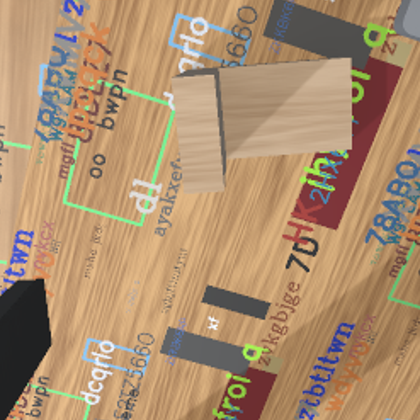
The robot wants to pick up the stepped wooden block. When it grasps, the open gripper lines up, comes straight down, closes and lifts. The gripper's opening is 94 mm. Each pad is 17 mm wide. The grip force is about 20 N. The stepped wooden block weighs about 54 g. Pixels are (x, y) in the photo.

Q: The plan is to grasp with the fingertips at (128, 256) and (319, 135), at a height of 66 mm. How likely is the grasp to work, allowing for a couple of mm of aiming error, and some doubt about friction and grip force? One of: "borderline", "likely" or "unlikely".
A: unlikely
